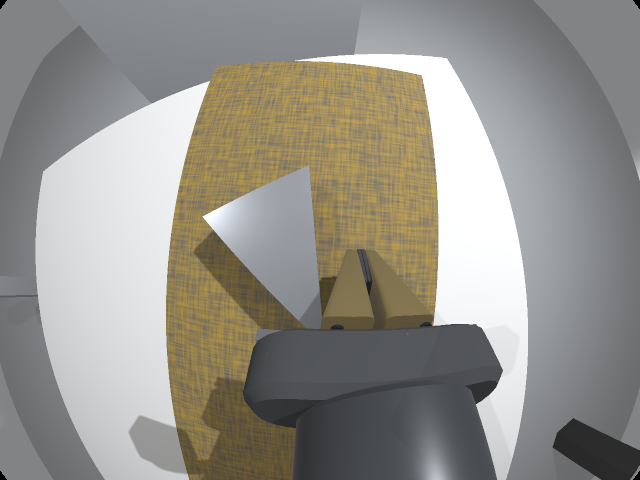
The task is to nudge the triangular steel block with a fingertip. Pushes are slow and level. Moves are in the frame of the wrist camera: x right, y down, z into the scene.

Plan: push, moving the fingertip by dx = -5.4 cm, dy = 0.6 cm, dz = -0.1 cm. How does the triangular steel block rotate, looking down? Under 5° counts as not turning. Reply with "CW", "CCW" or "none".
CW

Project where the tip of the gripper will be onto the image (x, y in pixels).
[270, 271]

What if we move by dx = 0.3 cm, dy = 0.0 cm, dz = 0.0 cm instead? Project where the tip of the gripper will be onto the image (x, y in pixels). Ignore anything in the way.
[363, 260]

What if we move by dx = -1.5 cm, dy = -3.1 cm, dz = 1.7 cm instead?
[333, 212]
